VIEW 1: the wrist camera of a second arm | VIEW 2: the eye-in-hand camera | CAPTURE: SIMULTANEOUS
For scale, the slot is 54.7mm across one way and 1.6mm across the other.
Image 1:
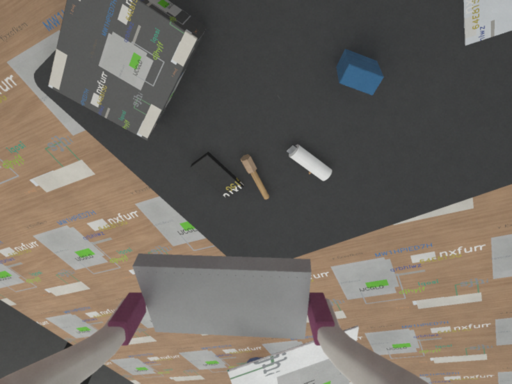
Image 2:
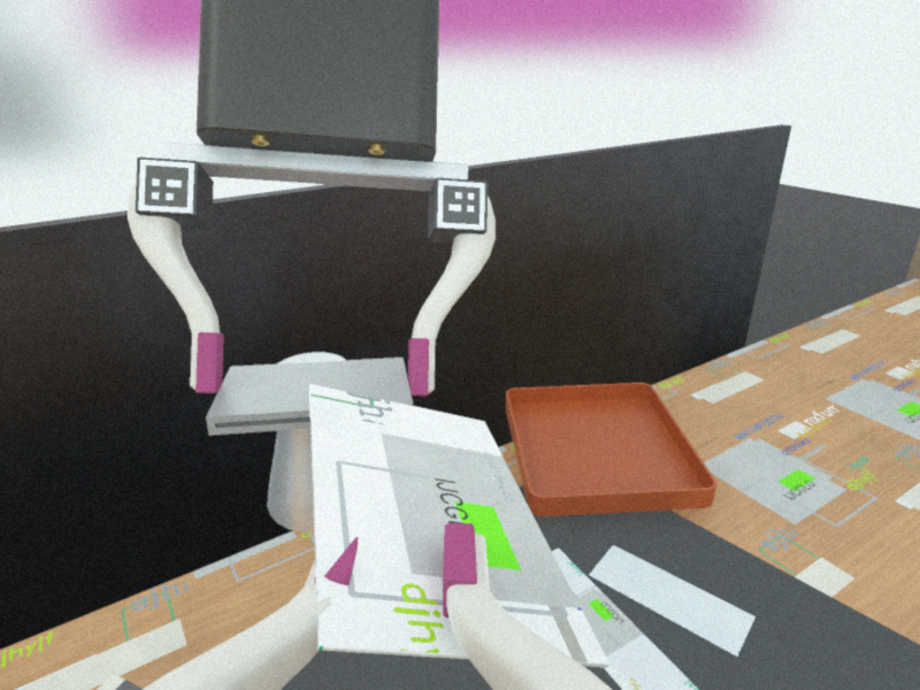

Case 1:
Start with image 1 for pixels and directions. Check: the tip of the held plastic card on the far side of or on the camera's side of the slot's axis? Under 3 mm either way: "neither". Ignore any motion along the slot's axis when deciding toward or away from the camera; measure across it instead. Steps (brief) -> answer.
Image 1: tip at (294, 347), slot at (229, 328)
Image 2: tip at (401, 404), slot at (313, 419)
Let g be the gap along the axis, d the offset away from image 1's camera, and s the offset to the right in image 1
s ≈ 25.2 mm
In image 1 it looks 10.8 mm out along the axis: 0.54 g - 0.83 d + 0.13 s = 10.8
In image 2 it looks -6.5 mm out along the axis: 0.46 g + 0.89 d - 0.08 s = -6.5
Solving: g = 3.4 mm, d = -6.8 mm
Answer: Camera's side
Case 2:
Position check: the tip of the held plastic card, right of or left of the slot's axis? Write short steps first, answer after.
Tip at (294, 347), slot at (229, 328)
Gap along the axis ≈ 3.5 mm
Pushed straight in, it lands at (295, 342)
Its miss has a component of 64.8 px right
Scale that way ≈ 2.57 px/mm
Offset = 64.8 / 2.57 = 25.2 mm
Answer: Right
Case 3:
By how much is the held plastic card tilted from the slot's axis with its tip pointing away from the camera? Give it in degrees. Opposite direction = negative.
-4
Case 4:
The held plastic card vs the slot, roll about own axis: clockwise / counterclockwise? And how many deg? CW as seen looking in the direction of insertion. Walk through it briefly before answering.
Across its tip, its midline runs from (230, 369) to (355, 327)
Matched to the slot, that would run from (229, 346) to (362, 348)
So it's rolled about 20° clockwise
Answer: Clockwise, 20 degrees
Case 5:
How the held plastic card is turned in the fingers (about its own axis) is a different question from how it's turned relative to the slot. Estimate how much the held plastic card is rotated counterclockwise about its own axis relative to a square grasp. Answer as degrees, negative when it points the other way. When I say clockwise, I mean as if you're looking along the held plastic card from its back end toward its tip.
-21
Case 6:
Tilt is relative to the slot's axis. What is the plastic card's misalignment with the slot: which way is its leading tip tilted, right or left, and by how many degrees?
Left, 4 degrees
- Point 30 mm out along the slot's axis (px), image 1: (234, 367)
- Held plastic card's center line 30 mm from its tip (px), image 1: (297, 379)
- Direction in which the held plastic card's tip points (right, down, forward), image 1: [-0.10, -0.77, -0.64]
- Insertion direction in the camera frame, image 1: [-0.03, -0.81, -0.58]
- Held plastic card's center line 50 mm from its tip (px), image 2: (435, 517)
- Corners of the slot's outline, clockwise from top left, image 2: (217, 423), (403, 410), (403, 415), (218, 428)
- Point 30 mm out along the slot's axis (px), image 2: (306, 474)
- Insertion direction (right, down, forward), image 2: [-0.17, -0.34, 0.92]
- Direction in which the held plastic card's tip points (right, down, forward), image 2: [-0.23, -0.41, 0.88]
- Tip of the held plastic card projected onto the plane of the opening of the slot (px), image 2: (400, 399)
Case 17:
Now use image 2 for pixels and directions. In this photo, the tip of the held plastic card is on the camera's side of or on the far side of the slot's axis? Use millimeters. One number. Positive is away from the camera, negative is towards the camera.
-5.2
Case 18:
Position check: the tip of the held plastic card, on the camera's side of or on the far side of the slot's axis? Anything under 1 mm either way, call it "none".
Camera's side
